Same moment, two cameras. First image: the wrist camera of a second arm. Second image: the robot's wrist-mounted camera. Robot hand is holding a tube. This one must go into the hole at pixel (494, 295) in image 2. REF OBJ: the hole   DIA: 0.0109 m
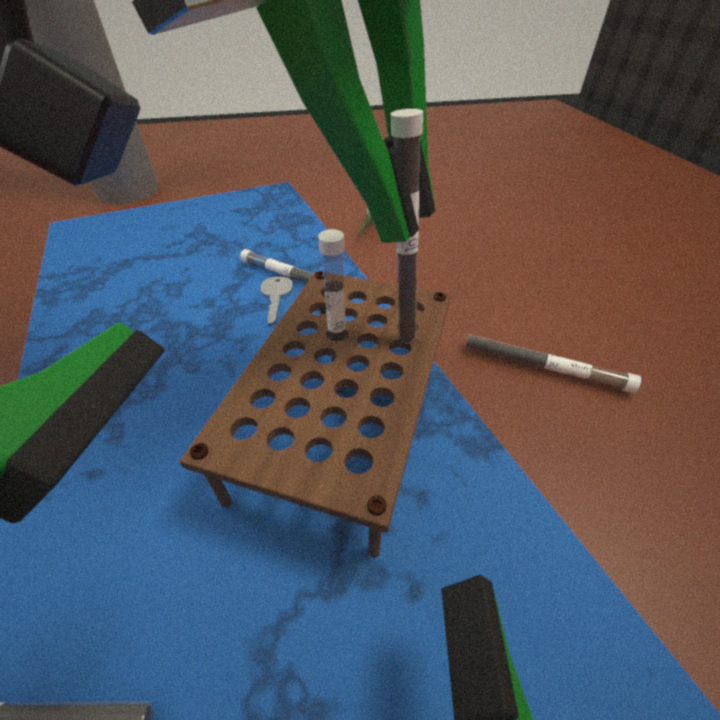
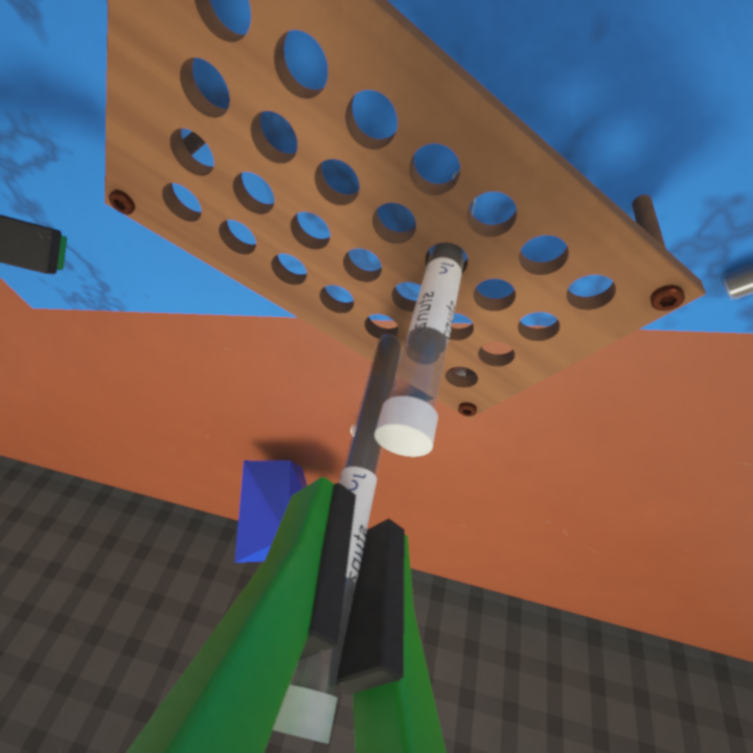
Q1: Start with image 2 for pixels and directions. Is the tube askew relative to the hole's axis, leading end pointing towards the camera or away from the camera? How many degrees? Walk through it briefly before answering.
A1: If it were straight, the tube would be seen about 48° from end-on
It's seen about 44° from end-on
Its rear end leans 48 - 44 = 4° towards the camera, so its leading end points away from the camera
Answer: away, 4°
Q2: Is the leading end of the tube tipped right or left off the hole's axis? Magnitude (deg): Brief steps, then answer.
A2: Leading end at [390, 343]
50 mm back along its center line: [356, 487]
If it were straight, that would be at [344, 490]
The difference has a component of 12.4 px right
At about 4.16 px/mm, that's 12.4 / 4.16 = 3.0 mm
Its rear end leans asin(3.0 / 50) = 3° that way, so its leading end points left
Answer: left, 3°
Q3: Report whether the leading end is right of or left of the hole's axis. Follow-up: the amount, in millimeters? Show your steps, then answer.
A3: Leading end at [390, 343], hole at [494, 295]
Gap along the axis ≈ 1.6 mm
Pushed straight in, it lands at [391, 339]
Its miss has a component of 89.7 px left
Scale that way ≈ 3.48 px/mm
Offset = 89.7 / 3.48 = 25.8 mm
Answer: left, 25.8 mm
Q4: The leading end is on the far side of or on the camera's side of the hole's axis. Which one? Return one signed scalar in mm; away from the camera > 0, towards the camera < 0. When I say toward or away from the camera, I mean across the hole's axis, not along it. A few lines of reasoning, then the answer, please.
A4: Image 2: leading end at [390, 343], hole at [494, 295]
Image 1: leading end at [407, 338], hole at [347, 314]
Let g be the gap along the axis, d the offset away from image 2's camera, and s the offset to the right in image 2
s ≈ -25.8 mm
In image 2 it looks 16.6 mm out along the axis: 0.64 g + 0.76 d + 0.14 s = 16.6
In image 1 it looks 28.5 mm across the axis (right is positive): 0.99 d - 0.14 s = 28.5
Solving: g = 1.7 mm, d = 25.1 mm
Answer: 25.1
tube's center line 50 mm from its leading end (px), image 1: [407, 242]
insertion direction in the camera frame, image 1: [0.00, 0.70, 0.71]
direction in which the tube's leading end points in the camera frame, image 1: [0.08, 0.73, 0.68]
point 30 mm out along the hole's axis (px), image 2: [484, 384]
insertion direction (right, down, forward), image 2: [0.24, -0.76, 0.60]
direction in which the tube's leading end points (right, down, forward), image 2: [0.18, -0.73, 0.66]
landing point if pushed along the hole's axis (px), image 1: [407, 341]
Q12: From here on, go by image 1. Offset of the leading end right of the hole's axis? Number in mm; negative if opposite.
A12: 30.4
